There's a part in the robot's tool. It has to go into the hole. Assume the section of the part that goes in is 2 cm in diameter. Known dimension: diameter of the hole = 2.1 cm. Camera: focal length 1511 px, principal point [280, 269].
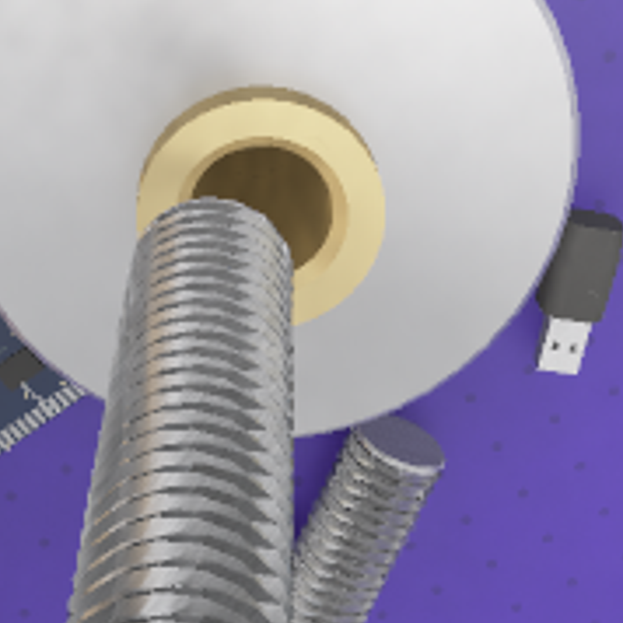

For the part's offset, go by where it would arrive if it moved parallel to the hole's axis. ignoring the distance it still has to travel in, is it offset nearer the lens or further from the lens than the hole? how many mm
nearer the lens, 7.3 mm
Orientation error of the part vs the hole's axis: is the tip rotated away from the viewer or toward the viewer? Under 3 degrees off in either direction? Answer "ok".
toward
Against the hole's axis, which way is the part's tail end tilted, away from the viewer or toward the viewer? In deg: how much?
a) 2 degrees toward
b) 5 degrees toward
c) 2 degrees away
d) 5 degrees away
d
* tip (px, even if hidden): [212, 266]
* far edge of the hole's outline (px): [267, 284]
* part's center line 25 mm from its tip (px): [202, 380]
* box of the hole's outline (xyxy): [188, 150, 334, 284]
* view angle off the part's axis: 30 degrees
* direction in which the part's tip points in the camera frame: [0.00, -0.50, 0.87]
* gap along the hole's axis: 30.5 mm
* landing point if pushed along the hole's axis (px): [207, 175]
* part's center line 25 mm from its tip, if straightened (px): [216, 362]
